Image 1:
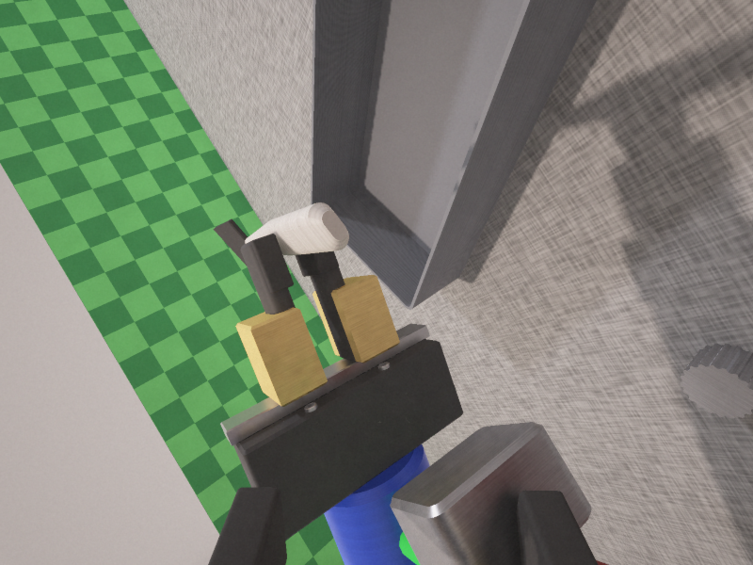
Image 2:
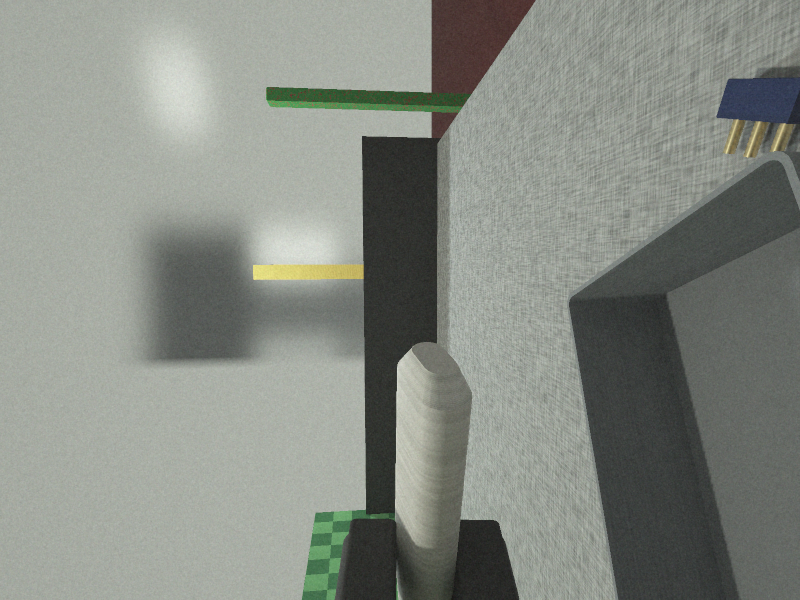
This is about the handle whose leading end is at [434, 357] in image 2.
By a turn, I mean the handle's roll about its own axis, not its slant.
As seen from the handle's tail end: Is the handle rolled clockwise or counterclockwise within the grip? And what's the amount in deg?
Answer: 21 deg clockwise

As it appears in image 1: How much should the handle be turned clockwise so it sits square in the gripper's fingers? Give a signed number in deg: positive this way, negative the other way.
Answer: 21
